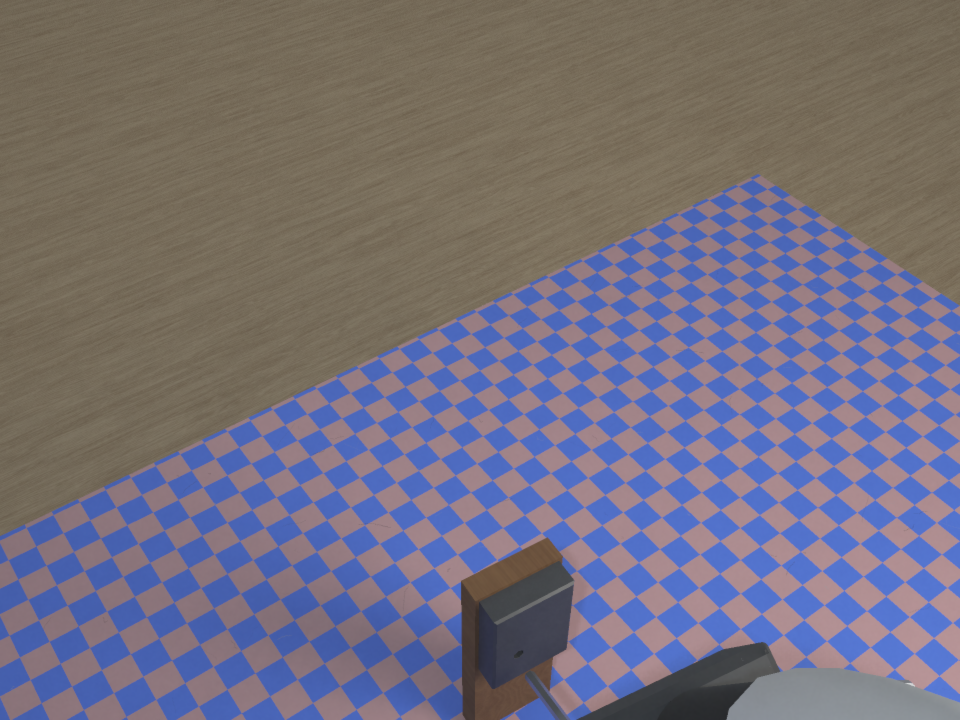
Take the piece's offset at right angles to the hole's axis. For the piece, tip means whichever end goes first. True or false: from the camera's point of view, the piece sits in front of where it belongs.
False
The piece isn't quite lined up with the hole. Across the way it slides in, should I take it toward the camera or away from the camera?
toward
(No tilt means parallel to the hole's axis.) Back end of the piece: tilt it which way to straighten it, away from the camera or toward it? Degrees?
Away from the camera, 20°
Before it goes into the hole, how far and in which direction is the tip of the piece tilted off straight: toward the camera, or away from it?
20° away from the camera
